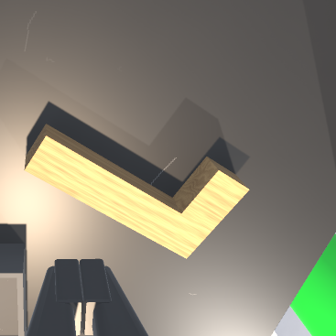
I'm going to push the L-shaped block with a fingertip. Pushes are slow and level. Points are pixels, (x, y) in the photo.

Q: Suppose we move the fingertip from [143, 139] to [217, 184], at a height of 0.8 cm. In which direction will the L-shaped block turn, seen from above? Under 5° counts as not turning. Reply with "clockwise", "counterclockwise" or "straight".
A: clockwise
